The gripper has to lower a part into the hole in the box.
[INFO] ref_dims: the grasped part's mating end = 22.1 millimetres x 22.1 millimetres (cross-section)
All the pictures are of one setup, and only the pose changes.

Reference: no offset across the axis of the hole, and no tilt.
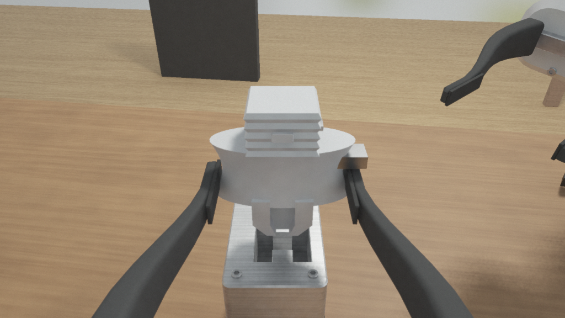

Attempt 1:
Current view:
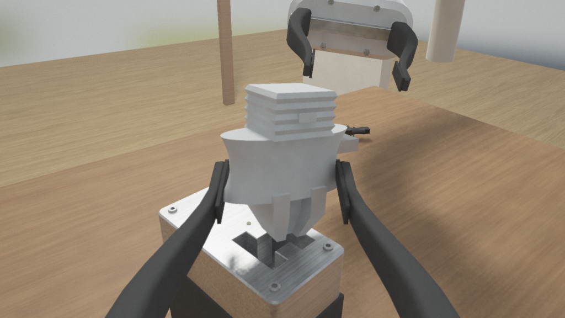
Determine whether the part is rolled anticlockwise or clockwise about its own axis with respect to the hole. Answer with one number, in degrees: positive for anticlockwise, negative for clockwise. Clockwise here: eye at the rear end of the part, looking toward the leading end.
-15.9
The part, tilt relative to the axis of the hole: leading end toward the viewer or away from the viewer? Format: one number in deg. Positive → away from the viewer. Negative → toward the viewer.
-10.8
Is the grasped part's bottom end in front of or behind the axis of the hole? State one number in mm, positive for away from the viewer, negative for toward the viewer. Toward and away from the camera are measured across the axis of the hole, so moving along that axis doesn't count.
0
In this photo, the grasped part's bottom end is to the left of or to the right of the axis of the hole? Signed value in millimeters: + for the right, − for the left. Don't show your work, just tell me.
4

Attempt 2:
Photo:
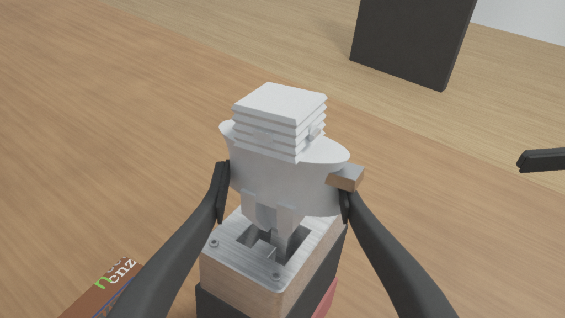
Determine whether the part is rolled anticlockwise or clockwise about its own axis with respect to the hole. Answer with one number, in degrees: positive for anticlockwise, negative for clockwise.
1.4
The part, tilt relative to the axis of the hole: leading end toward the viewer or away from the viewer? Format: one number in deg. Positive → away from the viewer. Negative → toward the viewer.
-2.3
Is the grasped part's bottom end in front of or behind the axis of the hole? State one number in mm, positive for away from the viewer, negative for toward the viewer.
-1
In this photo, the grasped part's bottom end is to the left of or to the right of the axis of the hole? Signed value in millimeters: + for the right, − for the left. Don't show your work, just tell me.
2

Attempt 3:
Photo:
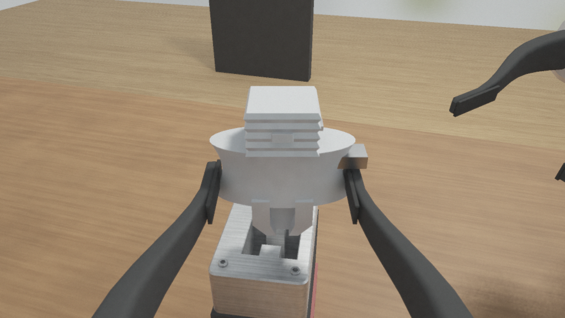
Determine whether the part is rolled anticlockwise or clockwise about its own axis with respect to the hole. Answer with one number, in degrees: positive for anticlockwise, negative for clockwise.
8.1
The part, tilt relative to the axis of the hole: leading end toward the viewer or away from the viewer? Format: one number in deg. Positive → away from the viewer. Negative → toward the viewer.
0.0
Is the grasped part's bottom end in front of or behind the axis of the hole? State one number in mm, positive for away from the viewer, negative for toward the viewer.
-5
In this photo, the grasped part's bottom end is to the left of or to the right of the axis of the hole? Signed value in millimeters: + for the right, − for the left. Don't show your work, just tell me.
4

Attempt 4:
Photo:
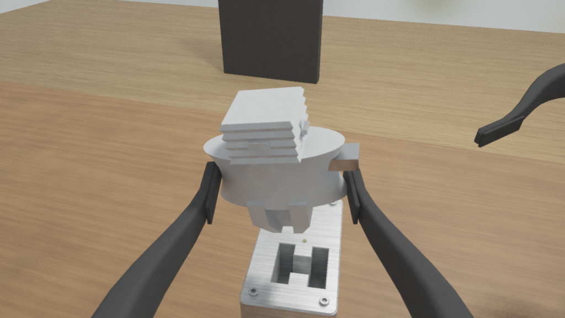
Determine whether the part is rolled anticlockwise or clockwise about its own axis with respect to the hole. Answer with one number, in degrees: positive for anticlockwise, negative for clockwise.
-2.0
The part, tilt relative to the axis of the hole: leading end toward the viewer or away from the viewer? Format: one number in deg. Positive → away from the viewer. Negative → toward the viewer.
5.1
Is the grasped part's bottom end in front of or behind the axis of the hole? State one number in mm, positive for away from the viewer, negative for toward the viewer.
0
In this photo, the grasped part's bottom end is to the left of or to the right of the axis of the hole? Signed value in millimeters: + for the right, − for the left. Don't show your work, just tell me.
-5

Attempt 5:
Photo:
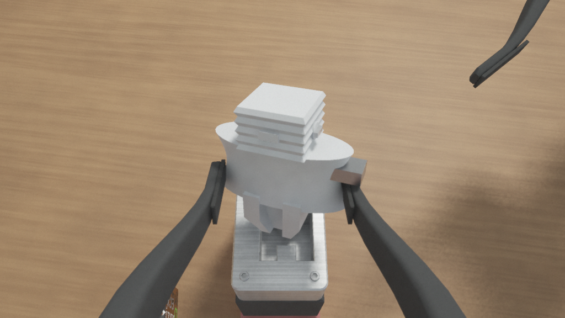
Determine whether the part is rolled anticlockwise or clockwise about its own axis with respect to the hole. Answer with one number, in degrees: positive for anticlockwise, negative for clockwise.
-20.9
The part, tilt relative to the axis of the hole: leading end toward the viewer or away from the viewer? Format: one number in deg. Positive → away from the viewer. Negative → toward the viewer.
-28.1
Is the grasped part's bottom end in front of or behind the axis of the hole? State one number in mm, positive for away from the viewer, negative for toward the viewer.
0
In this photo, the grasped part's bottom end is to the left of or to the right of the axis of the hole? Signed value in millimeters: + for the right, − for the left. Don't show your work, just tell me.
-2

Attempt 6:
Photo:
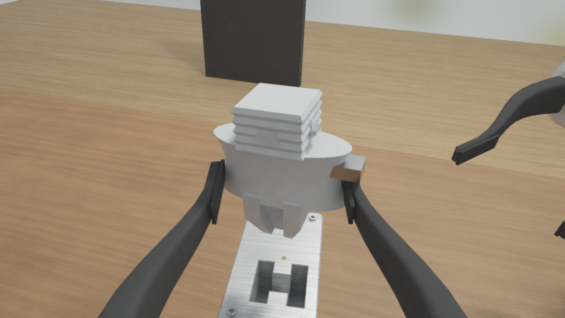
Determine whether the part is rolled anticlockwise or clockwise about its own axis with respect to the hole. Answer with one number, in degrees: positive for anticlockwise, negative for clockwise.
-12.9
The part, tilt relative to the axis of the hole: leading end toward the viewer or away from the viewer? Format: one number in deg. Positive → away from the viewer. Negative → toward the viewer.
-0.3
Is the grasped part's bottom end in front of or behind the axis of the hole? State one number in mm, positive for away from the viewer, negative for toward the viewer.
3
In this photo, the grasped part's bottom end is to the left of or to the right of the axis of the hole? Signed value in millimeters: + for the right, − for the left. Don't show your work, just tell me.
0

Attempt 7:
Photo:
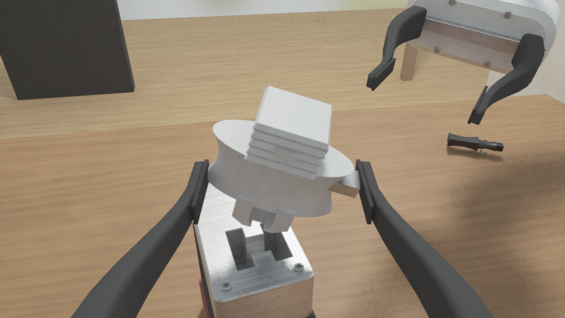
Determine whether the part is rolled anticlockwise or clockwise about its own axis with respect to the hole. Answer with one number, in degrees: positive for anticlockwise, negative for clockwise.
-25.7
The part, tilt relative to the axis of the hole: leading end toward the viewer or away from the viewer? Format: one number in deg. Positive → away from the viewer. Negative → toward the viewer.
11.7
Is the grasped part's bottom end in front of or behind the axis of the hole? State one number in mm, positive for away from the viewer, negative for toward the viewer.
4
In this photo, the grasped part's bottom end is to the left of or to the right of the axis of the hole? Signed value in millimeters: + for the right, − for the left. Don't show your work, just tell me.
1
